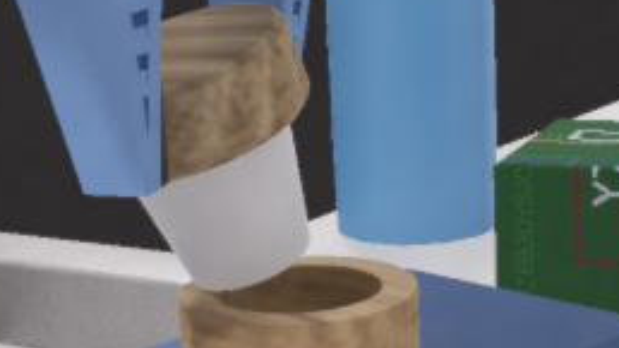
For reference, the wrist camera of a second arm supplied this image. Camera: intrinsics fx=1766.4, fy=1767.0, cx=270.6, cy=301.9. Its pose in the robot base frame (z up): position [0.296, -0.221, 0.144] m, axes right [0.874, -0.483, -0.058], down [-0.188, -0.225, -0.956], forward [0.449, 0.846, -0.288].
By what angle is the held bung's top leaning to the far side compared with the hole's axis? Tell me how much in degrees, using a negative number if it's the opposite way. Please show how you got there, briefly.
If it were straight, the held bung would be seen about 75° from end-on
It's seen about 66° from end-on
Its top leans 75 - 66 = 9° to the near side, so its leading end points to the far side
Answer: -9
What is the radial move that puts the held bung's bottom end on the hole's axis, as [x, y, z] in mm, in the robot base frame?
[4.4, -3.7, 0.0]
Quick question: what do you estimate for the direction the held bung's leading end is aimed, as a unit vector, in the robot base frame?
[0.33, 0.02, -0.95]
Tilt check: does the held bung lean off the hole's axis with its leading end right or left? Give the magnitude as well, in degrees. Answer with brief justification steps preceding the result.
Leading end at [251, 257]
20 mm back along its center line: [195, 117]
If it were straight, that would be at [241, 100]
The difference has a component of 46.0 px left
At about 8.19 px/mm, that's 46.0 / 8.19 = 5.6 mm
Its top leans asin(5.6 / 20) = 16° that way, so its leading end points right
Answer: 16° right
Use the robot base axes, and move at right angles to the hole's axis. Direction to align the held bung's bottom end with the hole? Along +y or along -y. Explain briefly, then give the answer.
Move right ≈ 5.6 mm, along [0.88, -0.47, 0.00]
Move to the far side ≈ -1.2 mm, along [0.47, 0.88, 0.00]
y: 5.6 × -0.47 + -1.2 × 0.88 = -3.7 mm
Answer: -y
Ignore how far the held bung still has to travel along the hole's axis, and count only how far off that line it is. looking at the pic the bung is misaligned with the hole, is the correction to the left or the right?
to the right
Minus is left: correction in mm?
5.6 mm
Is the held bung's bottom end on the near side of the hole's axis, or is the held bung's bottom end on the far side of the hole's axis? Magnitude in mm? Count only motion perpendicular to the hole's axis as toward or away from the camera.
1.2 mm to the far side
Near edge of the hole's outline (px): [300, 312]
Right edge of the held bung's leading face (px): [310, 237]
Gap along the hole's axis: 4.1 mm
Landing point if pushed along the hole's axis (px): [253, 288]
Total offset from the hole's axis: 5.7 mm
